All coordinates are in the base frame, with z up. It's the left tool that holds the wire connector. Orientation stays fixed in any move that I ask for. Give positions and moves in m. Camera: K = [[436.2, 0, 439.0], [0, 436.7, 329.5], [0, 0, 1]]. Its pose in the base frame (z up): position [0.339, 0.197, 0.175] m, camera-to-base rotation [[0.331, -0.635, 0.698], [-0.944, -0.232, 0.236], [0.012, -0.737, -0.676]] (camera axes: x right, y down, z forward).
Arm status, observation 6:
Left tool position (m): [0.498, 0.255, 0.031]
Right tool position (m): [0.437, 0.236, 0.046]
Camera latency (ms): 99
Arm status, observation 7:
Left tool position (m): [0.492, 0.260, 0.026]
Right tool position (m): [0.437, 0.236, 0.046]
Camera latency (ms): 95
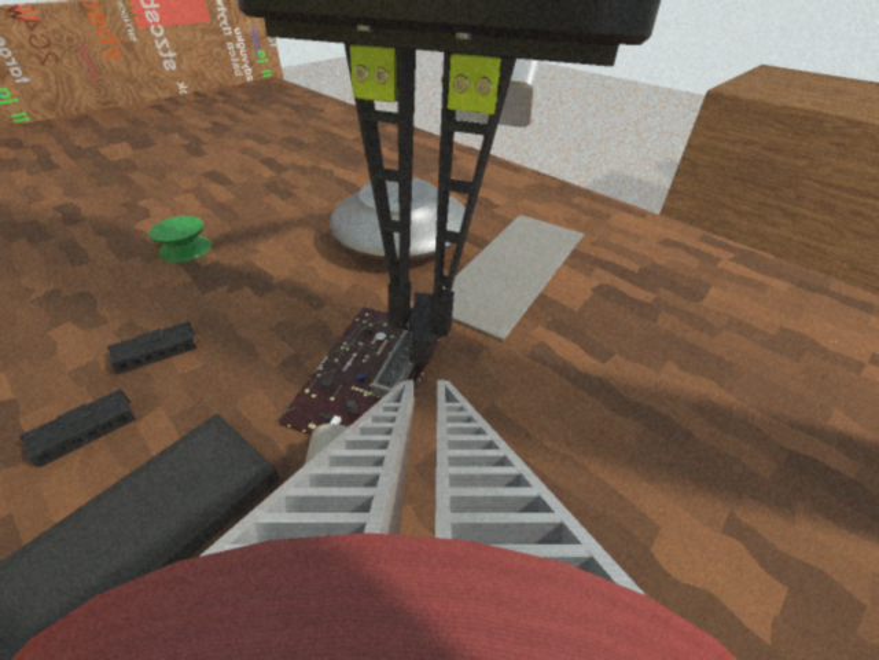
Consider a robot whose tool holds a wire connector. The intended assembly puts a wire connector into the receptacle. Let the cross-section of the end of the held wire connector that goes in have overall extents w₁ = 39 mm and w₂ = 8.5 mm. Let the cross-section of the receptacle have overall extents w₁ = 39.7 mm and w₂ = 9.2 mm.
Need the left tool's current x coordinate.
0.492 m
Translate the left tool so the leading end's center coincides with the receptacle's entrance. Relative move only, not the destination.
[-0.009, 0.007, -0.009]
